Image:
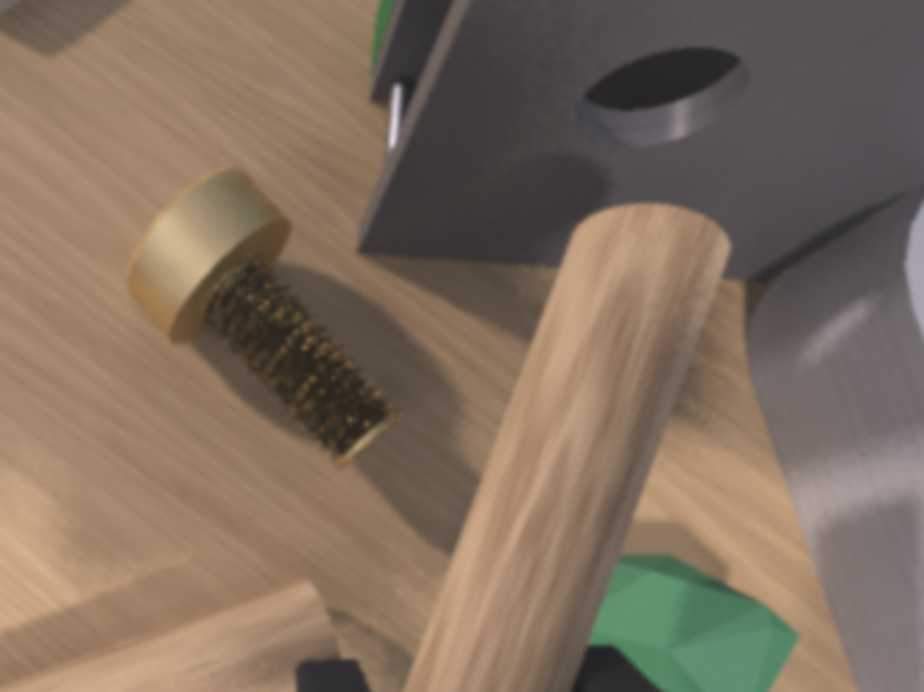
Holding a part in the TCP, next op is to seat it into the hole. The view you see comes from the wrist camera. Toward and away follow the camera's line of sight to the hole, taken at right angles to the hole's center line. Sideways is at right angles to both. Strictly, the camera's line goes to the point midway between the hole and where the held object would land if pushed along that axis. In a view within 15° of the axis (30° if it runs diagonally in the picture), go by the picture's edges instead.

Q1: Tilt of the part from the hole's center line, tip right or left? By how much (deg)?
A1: Right, 13 degrees
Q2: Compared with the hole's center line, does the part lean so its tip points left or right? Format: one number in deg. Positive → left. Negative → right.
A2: -13
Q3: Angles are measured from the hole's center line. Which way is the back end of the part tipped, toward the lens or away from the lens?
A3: Toward the lens
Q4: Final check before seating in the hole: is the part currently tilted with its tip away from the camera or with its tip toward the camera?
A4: It is tilted with its tip 8° away from the camera.
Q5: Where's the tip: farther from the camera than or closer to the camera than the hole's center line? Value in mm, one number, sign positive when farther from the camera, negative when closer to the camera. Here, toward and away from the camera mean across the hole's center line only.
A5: 0.1
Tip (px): (646, 249)
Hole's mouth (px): (657, 101)
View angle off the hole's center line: 57 degrees
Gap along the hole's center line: 21.7 mm
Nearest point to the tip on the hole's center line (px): (646, 249)
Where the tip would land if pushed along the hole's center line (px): (656, 102)
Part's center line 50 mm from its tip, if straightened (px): (621, 597)
